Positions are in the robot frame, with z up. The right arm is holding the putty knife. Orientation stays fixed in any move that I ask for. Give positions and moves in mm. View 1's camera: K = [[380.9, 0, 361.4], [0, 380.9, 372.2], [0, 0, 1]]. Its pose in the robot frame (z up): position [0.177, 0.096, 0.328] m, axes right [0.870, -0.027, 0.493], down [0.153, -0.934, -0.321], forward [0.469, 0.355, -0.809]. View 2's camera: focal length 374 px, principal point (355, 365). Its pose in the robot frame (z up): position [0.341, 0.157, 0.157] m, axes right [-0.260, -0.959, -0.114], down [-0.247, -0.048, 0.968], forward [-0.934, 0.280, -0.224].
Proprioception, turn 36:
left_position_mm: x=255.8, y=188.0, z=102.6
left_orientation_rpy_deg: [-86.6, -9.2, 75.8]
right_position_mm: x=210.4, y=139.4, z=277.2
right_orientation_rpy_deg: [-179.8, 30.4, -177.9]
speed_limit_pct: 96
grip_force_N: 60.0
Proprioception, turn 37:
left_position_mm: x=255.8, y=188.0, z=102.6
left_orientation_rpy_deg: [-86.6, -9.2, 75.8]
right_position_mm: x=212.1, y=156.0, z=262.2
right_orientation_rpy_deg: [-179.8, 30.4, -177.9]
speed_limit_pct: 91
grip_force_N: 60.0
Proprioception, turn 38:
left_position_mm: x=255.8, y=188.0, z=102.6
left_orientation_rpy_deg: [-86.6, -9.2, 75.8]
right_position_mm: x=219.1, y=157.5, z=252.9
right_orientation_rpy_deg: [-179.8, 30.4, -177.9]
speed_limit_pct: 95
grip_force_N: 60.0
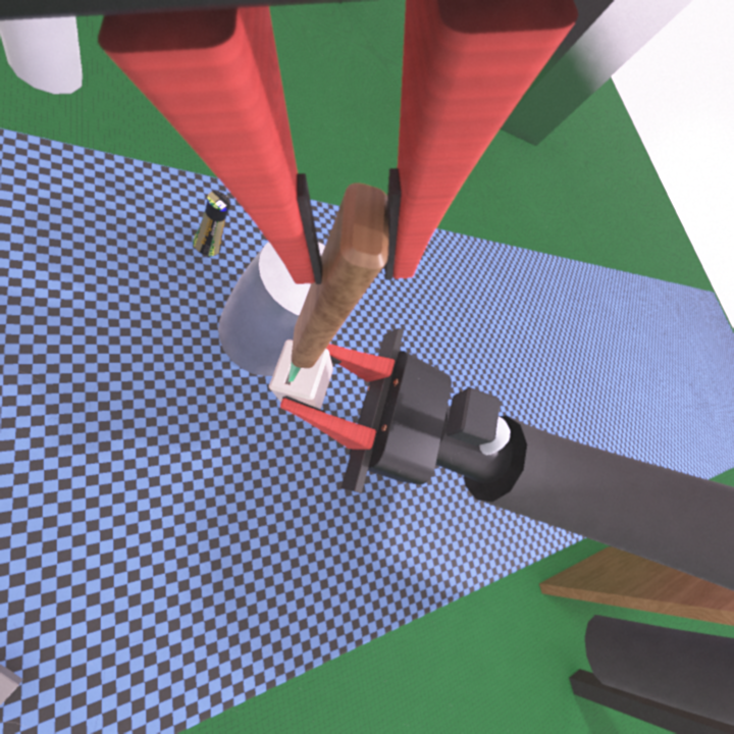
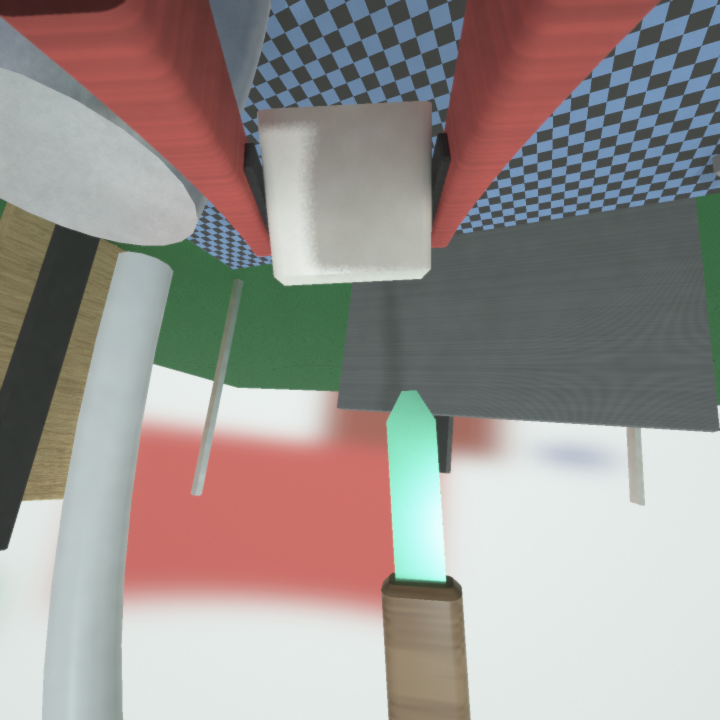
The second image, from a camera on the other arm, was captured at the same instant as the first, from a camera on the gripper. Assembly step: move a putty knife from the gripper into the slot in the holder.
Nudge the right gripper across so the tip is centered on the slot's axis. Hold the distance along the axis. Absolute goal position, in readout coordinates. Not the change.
x=213.9, y=168.2, z=250.1
